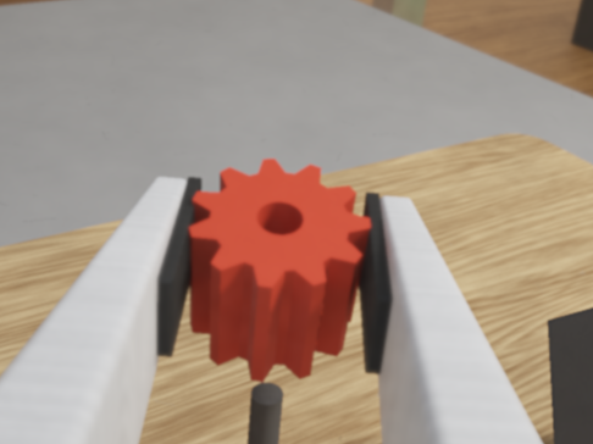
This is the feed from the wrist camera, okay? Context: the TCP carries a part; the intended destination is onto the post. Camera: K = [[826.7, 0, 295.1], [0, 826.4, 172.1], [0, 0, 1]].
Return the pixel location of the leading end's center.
(270, 313)

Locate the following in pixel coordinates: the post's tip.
(267, 393)

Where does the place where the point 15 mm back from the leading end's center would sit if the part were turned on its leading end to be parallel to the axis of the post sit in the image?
(277, 235)

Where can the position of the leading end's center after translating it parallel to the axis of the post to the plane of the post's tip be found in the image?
(264, 390)

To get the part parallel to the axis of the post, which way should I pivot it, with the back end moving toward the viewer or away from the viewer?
Away
